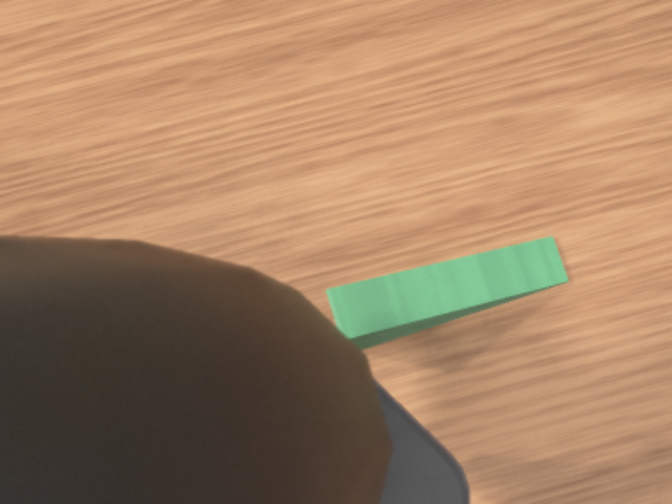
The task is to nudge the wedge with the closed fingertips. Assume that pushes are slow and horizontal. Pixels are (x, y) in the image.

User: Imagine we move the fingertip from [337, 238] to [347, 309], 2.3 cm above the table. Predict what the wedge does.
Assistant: It slides, and turns counterclockwise by about 20° (seen from above).
